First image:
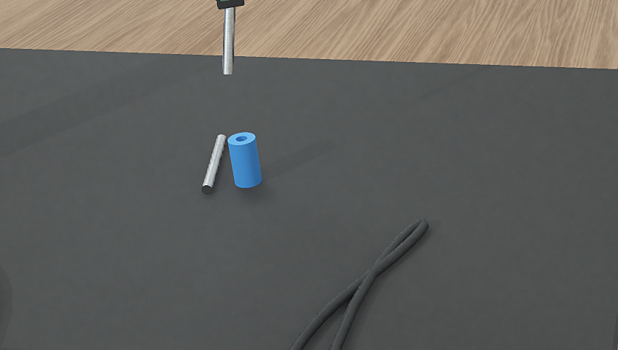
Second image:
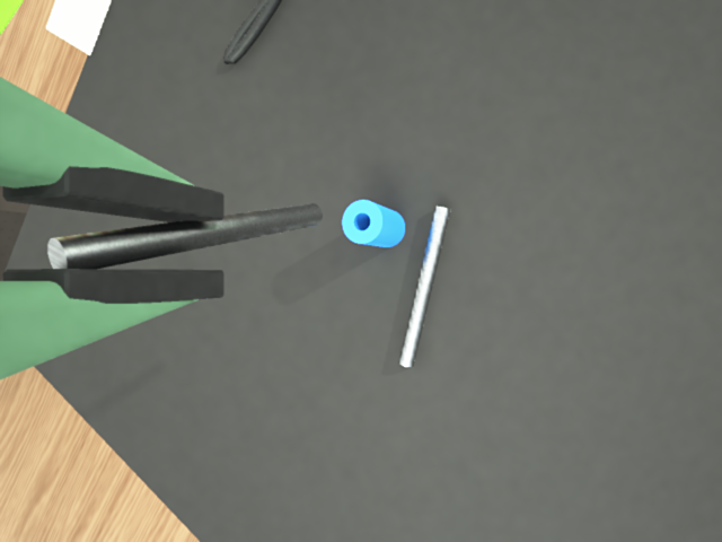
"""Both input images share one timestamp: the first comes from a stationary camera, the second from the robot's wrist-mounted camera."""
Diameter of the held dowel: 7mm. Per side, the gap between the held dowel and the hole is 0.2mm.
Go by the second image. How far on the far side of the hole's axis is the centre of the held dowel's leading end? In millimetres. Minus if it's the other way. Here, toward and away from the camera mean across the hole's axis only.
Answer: -2

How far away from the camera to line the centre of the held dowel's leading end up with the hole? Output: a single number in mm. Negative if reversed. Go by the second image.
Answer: 2

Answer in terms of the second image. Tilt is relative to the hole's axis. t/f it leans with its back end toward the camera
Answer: false

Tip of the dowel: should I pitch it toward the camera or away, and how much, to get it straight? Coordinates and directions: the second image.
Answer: Away, 8°

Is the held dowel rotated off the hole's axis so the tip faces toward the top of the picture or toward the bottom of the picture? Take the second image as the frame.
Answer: up
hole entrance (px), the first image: [241, 138]
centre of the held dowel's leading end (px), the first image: [227, 73]
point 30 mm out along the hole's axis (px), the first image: [234, 95]
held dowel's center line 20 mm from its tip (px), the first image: [228, 40]
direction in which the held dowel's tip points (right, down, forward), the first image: [-0.05, 0.97, 0.25]
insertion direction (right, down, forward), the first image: [0.11, 0.87, 0.48]
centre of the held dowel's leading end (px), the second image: [313, 214]
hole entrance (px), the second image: [362, 221]
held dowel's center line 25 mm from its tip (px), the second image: [253, 224]
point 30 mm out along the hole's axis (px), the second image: [328, 212]
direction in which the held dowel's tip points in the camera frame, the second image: [0.54, -0.21, 0.81]
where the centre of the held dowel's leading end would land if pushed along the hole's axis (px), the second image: [366, 227]
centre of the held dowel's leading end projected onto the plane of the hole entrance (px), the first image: [238, 137]

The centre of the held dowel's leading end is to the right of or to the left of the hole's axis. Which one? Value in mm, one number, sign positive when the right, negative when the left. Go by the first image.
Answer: -2

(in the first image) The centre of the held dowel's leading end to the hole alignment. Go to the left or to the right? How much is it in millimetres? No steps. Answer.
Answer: 2 mm right
